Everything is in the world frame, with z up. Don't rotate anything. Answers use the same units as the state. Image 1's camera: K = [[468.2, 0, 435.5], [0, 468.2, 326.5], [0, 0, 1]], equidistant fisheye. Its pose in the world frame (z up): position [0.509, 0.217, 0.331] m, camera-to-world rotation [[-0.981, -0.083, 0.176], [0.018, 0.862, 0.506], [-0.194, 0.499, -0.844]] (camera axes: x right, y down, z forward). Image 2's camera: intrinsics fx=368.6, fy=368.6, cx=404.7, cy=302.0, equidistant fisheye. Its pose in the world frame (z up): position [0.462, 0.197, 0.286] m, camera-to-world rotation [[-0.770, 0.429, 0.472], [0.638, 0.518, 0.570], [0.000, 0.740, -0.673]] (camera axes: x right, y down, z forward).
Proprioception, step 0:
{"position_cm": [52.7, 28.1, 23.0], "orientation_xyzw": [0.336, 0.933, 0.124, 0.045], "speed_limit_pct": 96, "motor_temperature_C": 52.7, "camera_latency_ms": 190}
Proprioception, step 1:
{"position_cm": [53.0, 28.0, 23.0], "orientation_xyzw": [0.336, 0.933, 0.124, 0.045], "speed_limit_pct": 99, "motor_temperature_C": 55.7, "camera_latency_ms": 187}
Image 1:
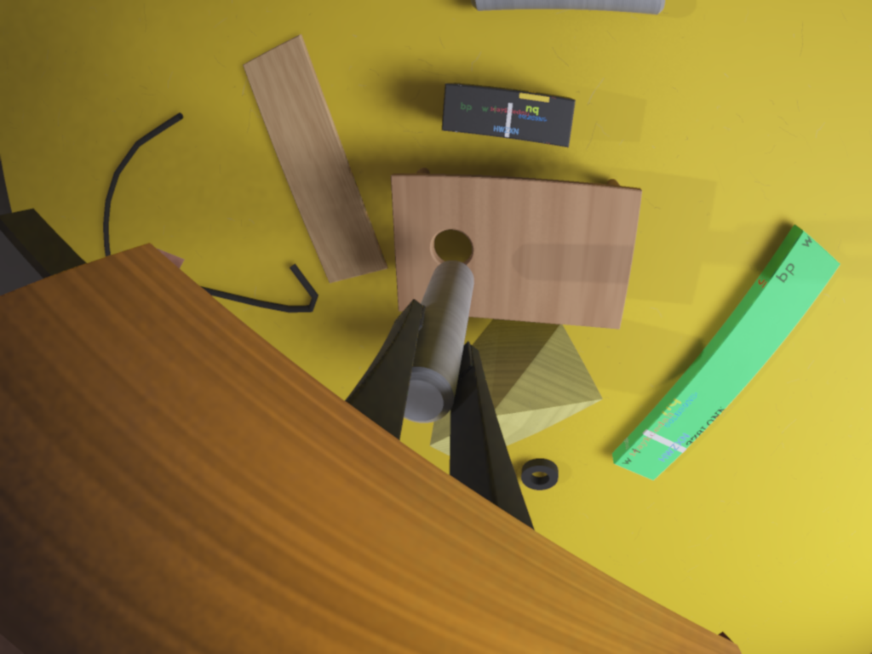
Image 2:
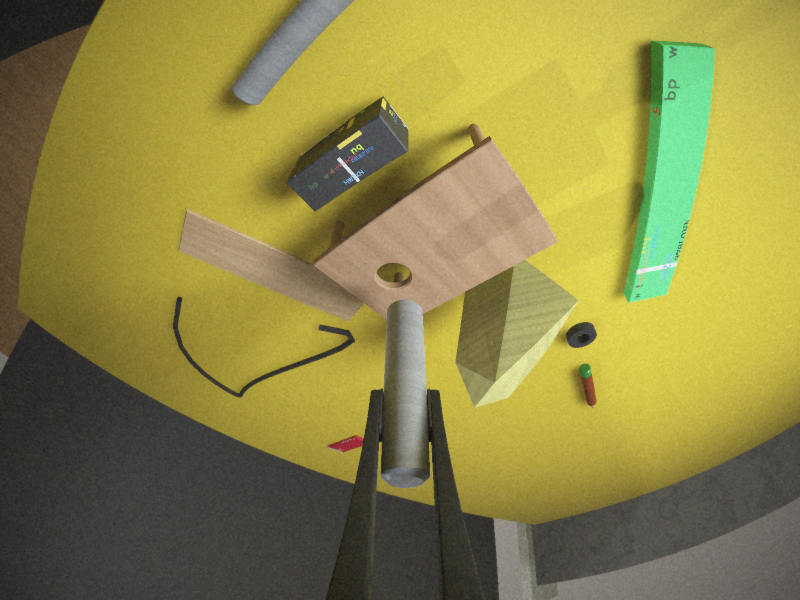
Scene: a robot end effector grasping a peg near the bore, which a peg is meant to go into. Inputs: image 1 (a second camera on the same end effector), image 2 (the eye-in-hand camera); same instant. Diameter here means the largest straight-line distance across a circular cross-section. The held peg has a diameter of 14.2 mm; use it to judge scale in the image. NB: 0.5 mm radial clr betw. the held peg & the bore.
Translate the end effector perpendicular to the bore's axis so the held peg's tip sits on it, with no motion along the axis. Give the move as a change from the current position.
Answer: [0.4, -0.3, 0.0]

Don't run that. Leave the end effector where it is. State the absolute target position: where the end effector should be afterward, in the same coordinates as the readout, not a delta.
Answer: [53.0, 28.0, 23.0]

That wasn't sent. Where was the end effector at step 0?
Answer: [52.7, 28.1, 23.0]
